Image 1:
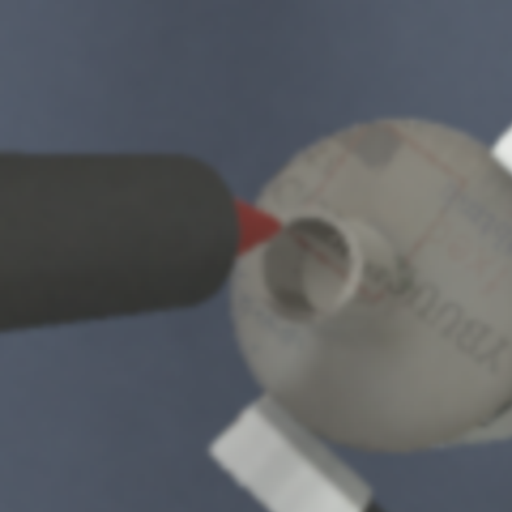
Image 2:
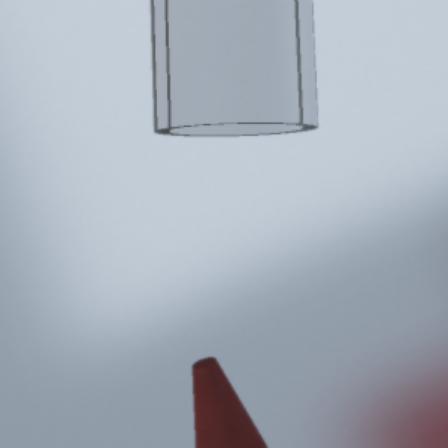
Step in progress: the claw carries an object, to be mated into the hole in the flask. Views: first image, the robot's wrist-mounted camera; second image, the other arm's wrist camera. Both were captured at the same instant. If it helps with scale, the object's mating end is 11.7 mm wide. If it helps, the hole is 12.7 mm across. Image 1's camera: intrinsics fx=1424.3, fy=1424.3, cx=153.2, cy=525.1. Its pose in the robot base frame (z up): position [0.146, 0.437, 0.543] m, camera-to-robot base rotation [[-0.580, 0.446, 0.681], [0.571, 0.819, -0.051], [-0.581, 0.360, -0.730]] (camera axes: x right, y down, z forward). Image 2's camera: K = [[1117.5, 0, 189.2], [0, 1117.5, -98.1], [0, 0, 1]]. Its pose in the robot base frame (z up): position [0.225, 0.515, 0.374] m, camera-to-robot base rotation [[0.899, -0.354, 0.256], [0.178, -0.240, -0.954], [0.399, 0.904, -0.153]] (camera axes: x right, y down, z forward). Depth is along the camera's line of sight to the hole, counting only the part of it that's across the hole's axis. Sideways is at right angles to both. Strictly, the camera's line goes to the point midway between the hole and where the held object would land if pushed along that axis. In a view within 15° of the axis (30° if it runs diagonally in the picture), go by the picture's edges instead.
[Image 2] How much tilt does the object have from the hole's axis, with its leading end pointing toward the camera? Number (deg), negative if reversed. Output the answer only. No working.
+5

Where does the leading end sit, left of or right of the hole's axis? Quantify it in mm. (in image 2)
Left, 3.7 mm
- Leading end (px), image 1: [273, 226]
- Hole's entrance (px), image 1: [306, 265]
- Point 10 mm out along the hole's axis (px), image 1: [282, 258]
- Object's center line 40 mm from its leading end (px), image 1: [56, 239]
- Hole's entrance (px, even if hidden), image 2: [235, 129]
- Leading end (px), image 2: [204, 362]
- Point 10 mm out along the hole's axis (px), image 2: [239, 238]
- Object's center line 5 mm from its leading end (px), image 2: [219, 415]
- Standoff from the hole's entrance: 21.0 mm
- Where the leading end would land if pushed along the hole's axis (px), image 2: [196, 130]
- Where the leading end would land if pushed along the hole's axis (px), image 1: [323, 243]

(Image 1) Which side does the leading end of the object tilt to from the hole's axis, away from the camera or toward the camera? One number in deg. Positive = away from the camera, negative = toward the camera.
-11

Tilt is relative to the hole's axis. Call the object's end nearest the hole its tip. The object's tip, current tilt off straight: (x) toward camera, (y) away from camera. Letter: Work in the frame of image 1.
x
